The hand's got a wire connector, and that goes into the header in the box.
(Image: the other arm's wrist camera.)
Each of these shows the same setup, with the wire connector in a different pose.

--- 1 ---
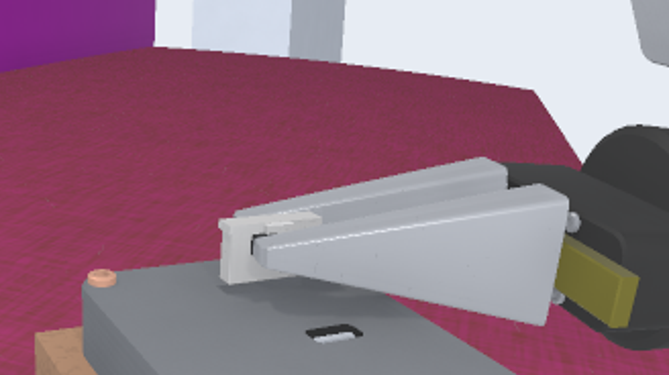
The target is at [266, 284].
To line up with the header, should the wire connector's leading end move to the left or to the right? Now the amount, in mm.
0.0 mm

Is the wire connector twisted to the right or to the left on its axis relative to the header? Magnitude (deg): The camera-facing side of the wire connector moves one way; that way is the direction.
0.0 deg

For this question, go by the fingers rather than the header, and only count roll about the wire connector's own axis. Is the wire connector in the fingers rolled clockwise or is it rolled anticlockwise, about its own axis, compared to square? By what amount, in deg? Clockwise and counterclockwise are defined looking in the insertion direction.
anticlockwise, 14.1 deg

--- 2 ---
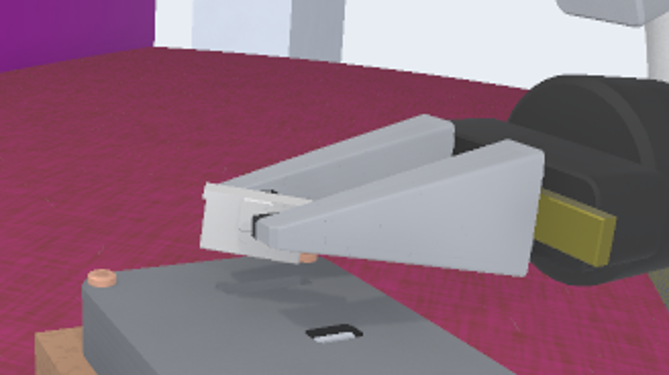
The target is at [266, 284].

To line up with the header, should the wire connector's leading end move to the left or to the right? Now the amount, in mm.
right, 4.6 mm

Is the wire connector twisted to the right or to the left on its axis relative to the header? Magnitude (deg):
left, 31.9 deg

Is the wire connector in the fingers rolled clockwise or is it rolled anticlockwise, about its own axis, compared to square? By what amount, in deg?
clockwise, 31.8 deg

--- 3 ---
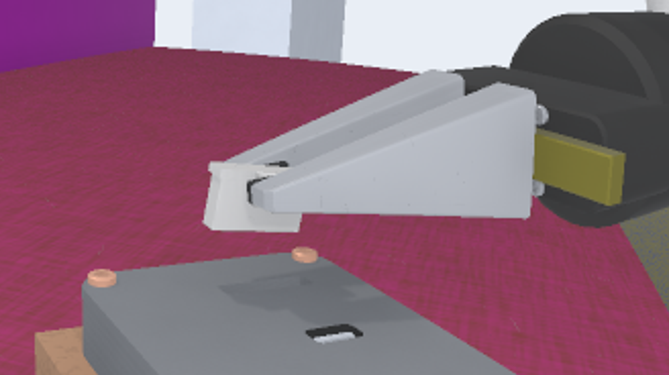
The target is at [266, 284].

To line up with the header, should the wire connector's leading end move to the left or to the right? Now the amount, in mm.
right, 4.5 mm

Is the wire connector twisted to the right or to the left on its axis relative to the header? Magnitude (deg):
0.0 deg

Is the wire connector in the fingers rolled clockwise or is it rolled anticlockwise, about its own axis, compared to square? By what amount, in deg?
anticlockwise, 0.4 deg

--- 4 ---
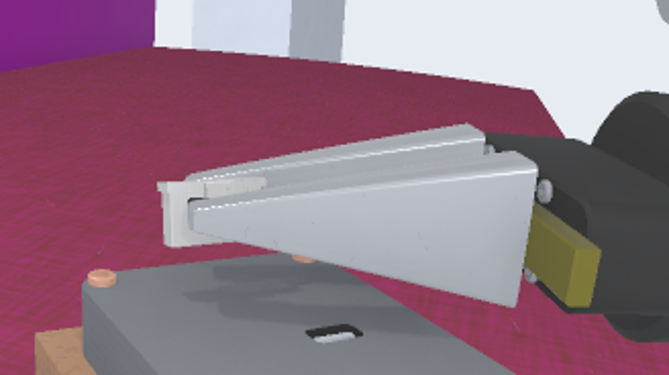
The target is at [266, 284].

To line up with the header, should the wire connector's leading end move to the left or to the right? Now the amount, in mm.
right, 12.8 mm

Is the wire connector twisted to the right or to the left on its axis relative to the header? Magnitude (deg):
left, 0.3 deg

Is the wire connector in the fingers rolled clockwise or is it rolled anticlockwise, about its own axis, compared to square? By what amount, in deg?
anticlockwise, 23.7 deg

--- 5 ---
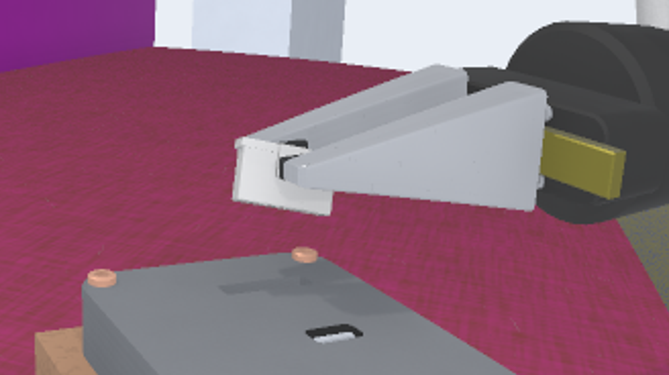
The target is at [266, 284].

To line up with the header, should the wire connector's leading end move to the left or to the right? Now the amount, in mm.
left, 2.0 mm

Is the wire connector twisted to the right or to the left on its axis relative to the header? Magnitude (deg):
left, 13.2 deg

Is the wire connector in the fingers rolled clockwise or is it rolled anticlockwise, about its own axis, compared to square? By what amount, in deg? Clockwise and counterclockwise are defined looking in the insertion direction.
clockwise, 18.4 deg
